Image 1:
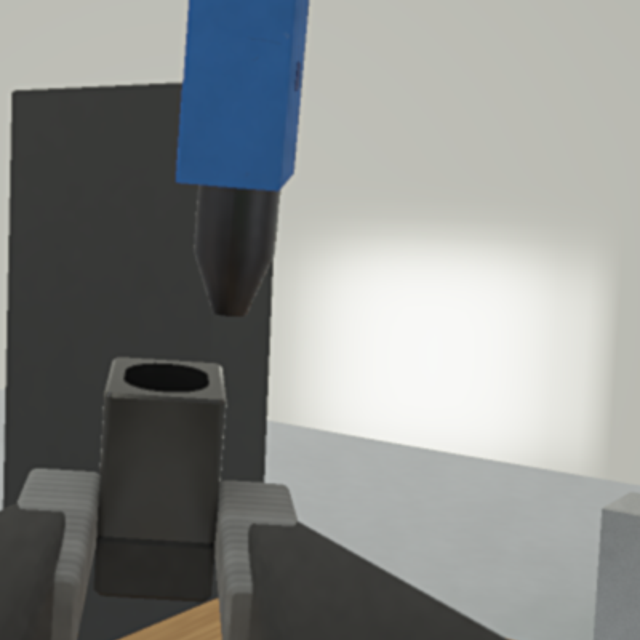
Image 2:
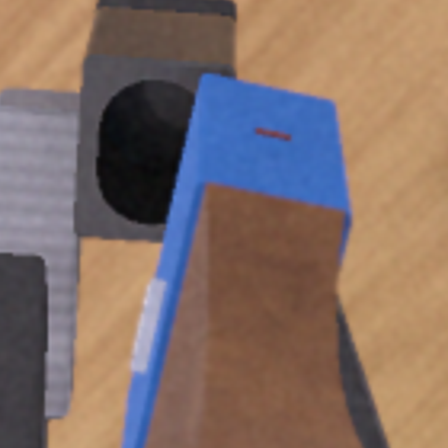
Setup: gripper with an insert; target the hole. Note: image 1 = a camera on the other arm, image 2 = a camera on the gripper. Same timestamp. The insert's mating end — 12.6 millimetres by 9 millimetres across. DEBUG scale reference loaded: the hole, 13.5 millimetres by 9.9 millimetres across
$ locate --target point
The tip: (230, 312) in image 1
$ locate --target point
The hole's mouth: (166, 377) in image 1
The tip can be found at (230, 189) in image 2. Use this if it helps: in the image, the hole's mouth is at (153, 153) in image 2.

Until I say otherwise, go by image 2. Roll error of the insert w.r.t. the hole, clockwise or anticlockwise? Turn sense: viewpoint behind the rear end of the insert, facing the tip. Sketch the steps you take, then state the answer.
Across its tip, its midline runs from (207, 184) to (253, 194)
Matched to the hole, that would run from (206, 188) to (253, 191)
So it's rolled about 9° clockwise
Answer: clockwise
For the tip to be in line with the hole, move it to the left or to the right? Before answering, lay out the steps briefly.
Tip at (230, 189), hole at (153, 153)
Gap along the axis ≈ 8.2 mm
Pushed straight in, it lands at (230, 158)
Its miss has a component of 77.3 px to the right
Scale that way ≈ 11.39 px/mm
Offset = 77.3 / 11.39 = 6.8 mm
Answer: left
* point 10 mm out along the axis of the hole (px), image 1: (172, 292)
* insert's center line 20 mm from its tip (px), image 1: (244, 137)
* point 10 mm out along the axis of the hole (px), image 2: (149, 190)
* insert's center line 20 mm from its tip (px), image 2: (229, 276)
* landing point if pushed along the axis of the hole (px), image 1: (224, 381)
